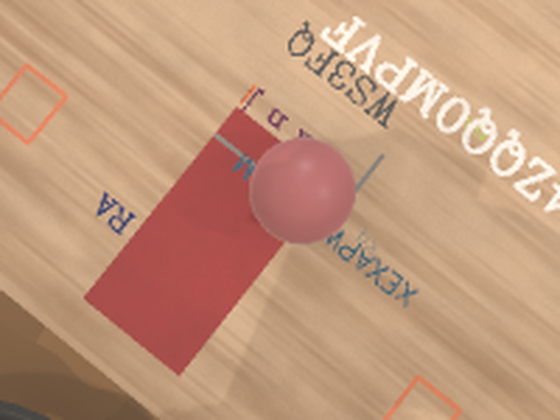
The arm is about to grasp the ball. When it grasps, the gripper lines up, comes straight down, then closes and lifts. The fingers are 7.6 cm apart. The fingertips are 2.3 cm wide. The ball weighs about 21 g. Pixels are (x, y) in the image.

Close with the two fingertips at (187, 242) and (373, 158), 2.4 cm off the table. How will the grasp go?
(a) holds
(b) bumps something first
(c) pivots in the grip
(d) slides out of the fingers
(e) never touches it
a
